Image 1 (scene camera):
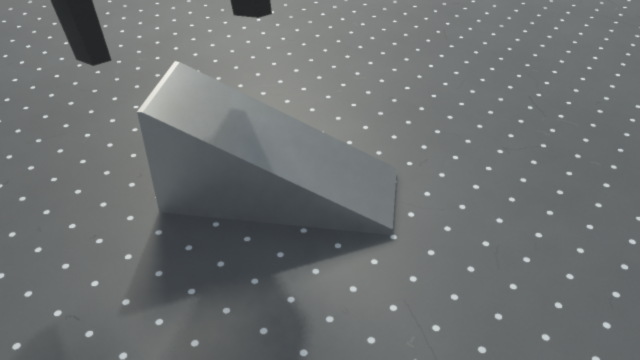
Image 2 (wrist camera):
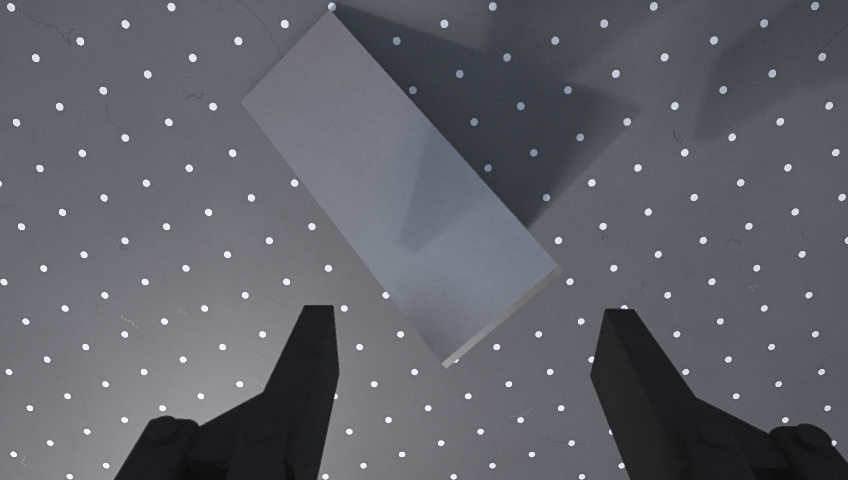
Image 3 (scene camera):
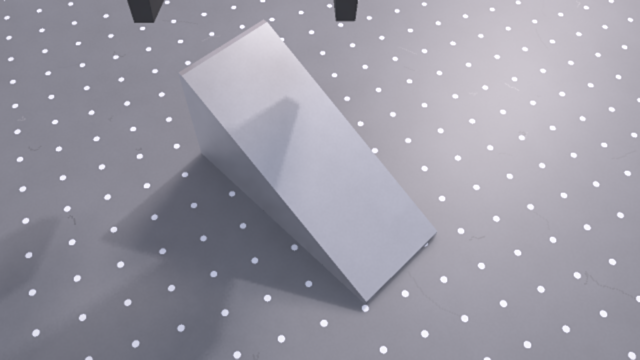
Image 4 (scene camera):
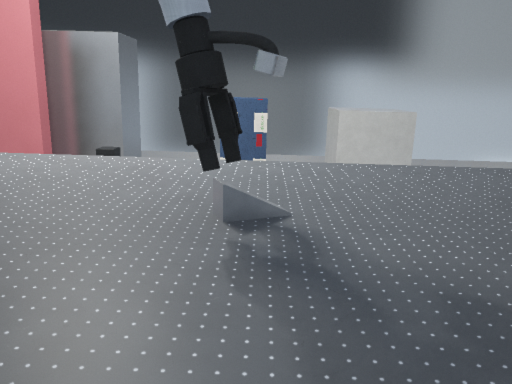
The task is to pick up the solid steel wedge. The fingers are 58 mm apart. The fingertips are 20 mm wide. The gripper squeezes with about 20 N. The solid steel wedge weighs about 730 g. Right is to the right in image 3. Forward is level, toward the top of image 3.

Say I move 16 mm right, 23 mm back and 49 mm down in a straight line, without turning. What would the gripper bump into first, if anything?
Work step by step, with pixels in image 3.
Path of the gripper's tip: (247, 9) to (297, 152)
Height above the table: 65 mm to 16 mm
After 21 mm, a finger hits the solid steel wedge at (184, 69).
Answer: The solid steel wedge
